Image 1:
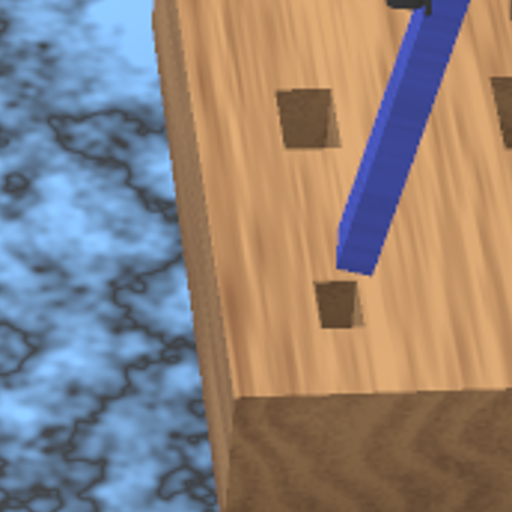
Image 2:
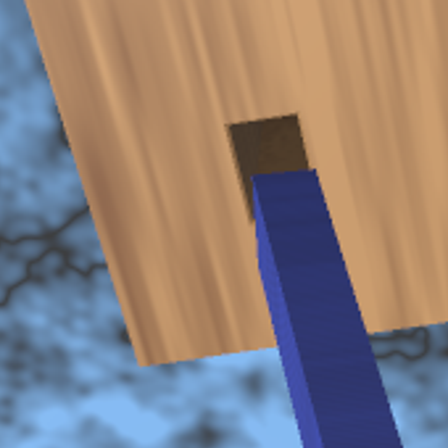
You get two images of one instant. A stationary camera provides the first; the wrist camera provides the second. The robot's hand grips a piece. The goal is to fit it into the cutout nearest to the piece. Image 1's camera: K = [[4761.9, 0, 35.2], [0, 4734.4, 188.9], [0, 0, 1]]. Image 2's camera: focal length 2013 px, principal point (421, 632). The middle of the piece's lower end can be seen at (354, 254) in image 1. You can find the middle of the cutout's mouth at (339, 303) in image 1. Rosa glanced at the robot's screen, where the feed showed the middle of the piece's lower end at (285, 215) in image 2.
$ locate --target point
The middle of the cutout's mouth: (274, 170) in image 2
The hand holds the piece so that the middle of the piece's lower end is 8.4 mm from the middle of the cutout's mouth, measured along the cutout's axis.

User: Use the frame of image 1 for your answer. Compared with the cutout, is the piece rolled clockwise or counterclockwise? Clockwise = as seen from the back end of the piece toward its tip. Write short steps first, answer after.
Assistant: Across its tip, its midline runs from (340, 251) to (368, 257)
Matched to the cutout, that would run from (340, 253) to (368, 256)
So it's rolled about 9° clockwise
Answer: Clockwise
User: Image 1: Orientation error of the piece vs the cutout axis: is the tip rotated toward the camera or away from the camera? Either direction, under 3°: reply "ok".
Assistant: ok
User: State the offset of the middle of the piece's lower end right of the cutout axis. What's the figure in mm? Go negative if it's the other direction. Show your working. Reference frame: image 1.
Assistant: Tip at (354, 254), cutout at (339, 303)
Gap along the axis ≈ 8.4 mm
Pushed straight in, it lands at (349, 300)
Its miss has a component of 9.6 px right
Scale that way ≈ 7.61 px/mm
Offset = 9.6 / 7.61 = 1.3 mm
Answer: 1.3
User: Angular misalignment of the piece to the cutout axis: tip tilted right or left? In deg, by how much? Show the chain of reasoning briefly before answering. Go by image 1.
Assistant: Tip at (354, 254)
30 mm back along its center line: (412, 87)
If it were straight, that would be at (371, 84)
The difference has a component of 41.6 px right
At about 7.94 px/mm, that's 41.6 / 7.94 = 5.2 mm
Its back end leans asin(5.2 / 30) = 10° that way, so its tip points left
Answer: Left, 10°
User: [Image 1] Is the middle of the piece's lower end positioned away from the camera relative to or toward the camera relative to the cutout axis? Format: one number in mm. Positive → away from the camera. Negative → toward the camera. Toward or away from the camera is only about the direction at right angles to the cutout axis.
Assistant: 0.7
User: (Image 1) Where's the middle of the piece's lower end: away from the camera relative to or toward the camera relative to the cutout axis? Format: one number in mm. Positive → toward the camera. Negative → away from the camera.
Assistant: -0.7
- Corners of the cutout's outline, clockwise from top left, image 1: (314, 280), (356, 279), (364, 325), (322, 327)
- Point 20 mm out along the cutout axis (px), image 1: (350, 192)
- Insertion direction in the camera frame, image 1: [-0.03, 0.73, 0.68]
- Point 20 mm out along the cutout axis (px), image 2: (262, 303)
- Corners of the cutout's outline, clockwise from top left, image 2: (228, 126), (297, 115), (318, 212), (252, 222)
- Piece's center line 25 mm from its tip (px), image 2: (334, 392)
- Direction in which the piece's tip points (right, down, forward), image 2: [-0.19, -0.64, 0.75]
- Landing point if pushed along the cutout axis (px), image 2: (289, 162)
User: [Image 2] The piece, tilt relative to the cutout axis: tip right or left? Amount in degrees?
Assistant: Left, 10°
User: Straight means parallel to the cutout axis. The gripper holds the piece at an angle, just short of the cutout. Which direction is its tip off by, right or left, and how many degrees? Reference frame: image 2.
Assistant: Left, 10 degrees
